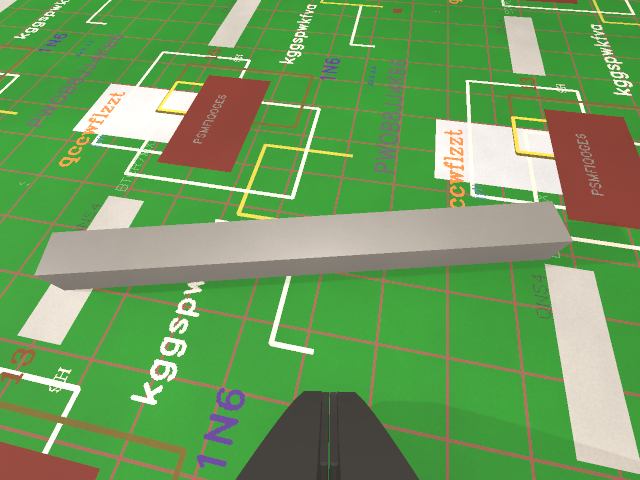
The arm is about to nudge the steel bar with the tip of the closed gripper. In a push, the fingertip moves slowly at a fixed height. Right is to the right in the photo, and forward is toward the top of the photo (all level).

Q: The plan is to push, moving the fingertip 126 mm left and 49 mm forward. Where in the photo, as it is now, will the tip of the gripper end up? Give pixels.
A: [2, 259]

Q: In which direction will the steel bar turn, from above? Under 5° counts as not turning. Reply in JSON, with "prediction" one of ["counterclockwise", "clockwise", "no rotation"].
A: {"prediction": "no rotation"}
